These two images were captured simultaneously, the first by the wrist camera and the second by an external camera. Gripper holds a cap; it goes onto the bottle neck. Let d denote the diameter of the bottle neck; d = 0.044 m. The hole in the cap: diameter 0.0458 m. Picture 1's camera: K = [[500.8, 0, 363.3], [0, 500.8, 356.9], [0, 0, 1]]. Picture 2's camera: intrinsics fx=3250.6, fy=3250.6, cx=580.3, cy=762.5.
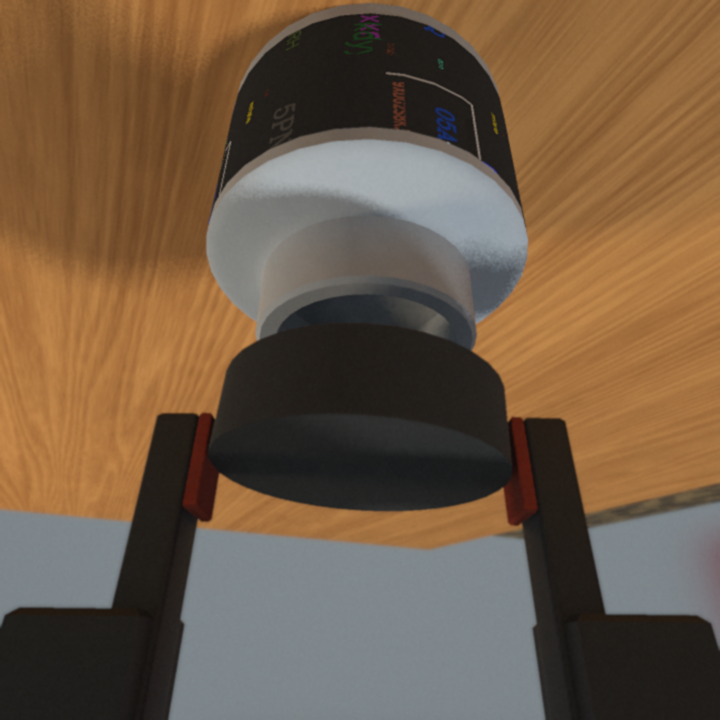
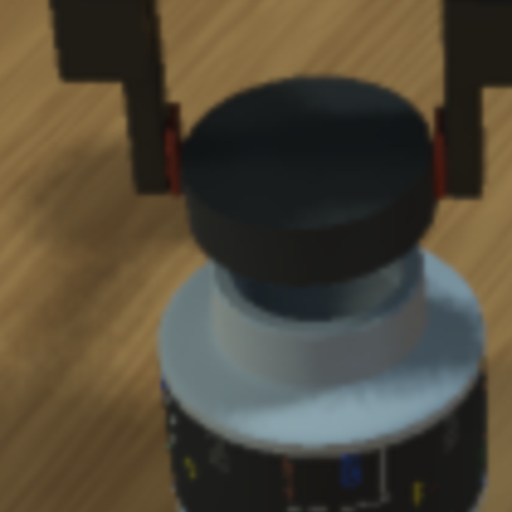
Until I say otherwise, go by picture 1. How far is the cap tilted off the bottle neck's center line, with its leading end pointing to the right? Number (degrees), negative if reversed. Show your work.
Leading end at [364, 399]
10 mm back along its center line: [360, 450]
If it were straight, that would be at [363, 451]
The difference has a component of 2.7 px to the left
At about 5.7 px/mm, that's 2.7 / 5.7 = 0.5 mm
Its back end leans asin(0.5 / 10) = 3° that way, so its leading end points to the right
Final answer: 3
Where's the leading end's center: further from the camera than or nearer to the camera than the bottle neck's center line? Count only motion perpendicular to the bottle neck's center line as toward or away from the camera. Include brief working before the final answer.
Picture 1: leading end at [364, 399], bottle neck at [365, 347]
Picture 2: leading end at [313, 208], bottle neck at [317, 263]
Let g be the gap along the axis, d the offset away from picture 1's camera, and s the offset to the right in picture 1
s ≈ -0.3 mm
In picture 1 it looks 9.5 mm out along the axis: 0.86 g + 0.5 d = 9.5
In picture 2 it looks 11.0 mm out along the axis: 0.77 g - 0.64 d - 0.06 s = 11.0
Solving: g = 12.4 mm, d = -2.3 mm
Final answer: nearer
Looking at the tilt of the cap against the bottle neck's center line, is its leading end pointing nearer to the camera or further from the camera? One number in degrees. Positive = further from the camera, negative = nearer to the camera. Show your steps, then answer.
If it were straight, the cap would be seen about 66° from end-on
It's seen about 64° from end-on
Its back end leans 66 - 64 = 2° nearer to the camera, so its leading end points further from the camera
Final answer: 2
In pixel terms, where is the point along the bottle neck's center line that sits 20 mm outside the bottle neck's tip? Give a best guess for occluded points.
[365, 442]
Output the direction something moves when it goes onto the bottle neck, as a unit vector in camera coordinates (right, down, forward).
[0.01, -0.87, 0.49]
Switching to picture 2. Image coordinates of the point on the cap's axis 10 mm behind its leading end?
[308, 168]
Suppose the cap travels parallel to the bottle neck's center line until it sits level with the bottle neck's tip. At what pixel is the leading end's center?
[316, 256]
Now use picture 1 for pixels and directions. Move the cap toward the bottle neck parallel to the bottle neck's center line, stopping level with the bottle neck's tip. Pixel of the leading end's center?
[364, 341]
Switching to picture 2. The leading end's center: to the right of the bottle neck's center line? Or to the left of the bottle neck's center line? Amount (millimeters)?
0.0 mm
